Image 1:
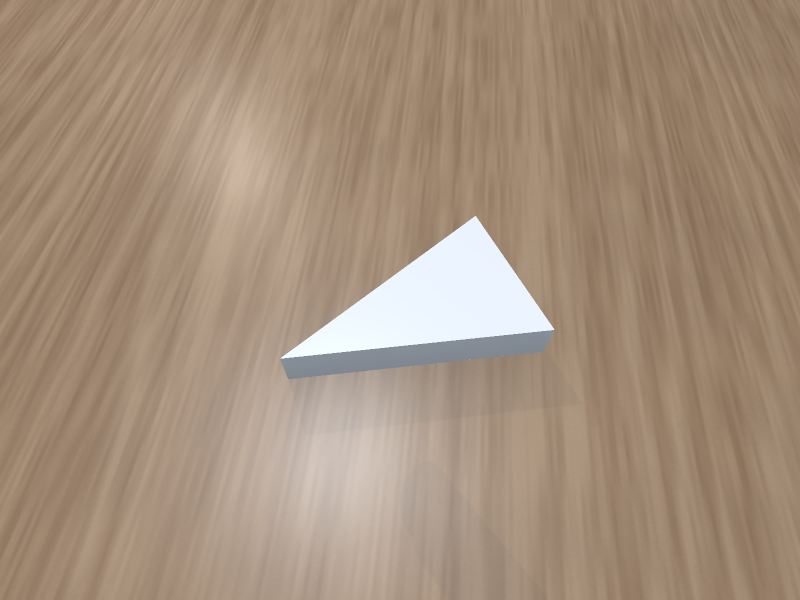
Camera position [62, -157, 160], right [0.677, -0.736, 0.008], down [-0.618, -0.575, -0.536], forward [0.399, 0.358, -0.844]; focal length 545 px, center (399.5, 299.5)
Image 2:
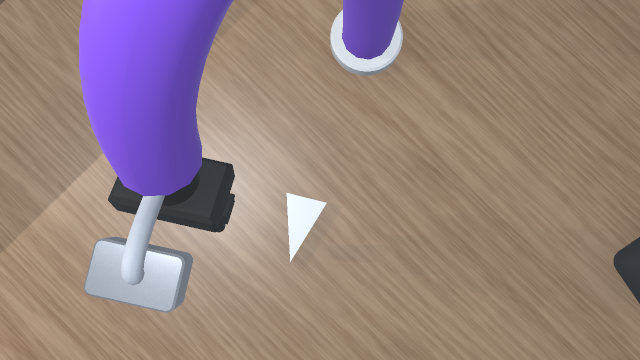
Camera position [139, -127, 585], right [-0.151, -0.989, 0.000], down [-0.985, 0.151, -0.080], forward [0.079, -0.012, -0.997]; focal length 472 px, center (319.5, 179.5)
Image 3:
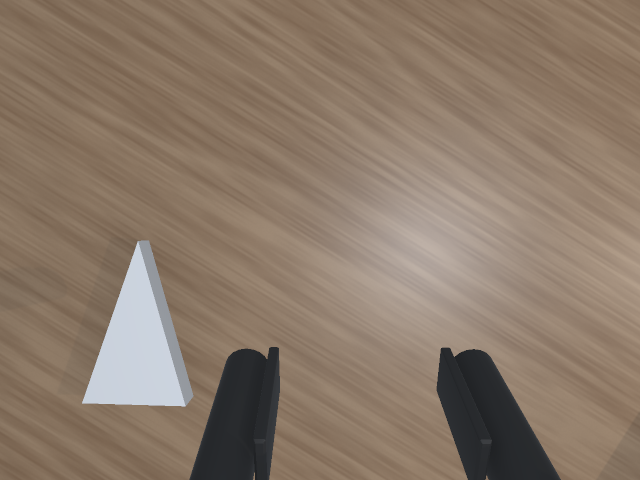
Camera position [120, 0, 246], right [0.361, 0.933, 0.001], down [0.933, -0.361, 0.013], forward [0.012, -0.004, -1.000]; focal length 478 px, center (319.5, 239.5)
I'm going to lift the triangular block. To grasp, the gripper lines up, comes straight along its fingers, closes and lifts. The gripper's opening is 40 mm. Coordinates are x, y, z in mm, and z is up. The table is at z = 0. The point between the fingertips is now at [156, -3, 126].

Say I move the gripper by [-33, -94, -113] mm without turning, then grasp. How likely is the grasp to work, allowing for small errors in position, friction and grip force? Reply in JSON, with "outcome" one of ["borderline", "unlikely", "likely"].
{"outcome": "likely"}

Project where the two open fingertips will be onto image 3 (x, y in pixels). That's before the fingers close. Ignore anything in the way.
[94, 309] and [176, 310]

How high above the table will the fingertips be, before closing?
13 mm

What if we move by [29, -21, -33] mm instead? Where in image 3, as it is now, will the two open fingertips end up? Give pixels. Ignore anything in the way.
[259, 446] and [384, 447]

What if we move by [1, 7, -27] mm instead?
[309, 338] and [438, 339]
